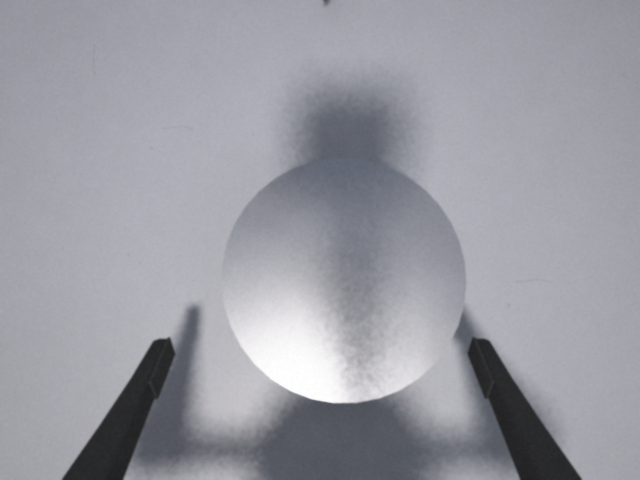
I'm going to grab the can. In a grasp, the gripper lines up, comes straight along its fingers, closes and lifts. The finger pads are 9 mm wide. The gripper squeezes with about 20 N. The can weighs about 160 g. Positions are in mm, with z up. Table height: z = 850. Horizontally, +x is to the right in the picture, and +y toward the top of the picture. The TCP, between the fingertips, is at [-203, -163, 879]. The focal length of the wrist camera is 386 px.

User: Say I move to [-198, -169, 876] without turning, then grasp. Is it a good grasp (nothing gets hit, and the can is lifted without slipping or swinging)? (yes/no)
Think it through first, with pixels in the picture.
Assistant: Open fingertips: [189, 362] and [482, 362]
Their height above the table: 26 mm
Way in: clear.
The fingers overlap it by 14 mm from their tips.
They meet a corner or a slope.
That's too steep for friction to hold.
Answer: no
